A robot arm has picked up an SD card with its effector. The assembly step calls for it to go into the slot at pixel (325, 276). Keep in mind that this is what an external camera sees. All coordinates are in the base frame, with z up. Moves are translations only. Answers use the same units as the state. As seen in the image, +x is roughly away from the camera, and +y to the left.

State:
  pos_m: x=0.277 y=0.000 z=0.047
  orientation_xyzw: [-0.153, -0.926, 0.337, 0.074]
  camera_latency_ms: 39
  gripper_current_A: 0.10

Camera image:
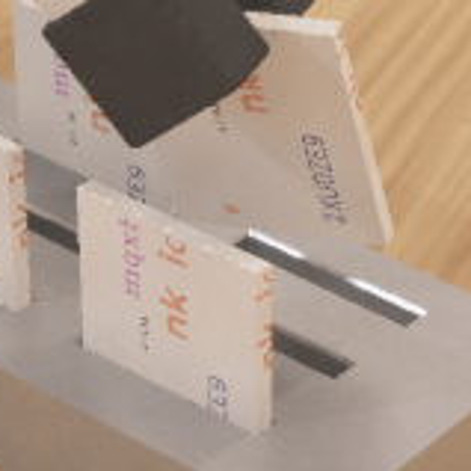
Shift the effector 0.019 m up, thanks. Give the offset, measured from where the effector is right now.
x=0.000 y=0.000 z=0.019
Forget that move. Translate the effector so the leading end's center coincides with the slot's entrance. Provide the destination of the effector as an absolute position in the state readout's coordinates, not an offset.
x=0.281 y=-0.004 z=0.038
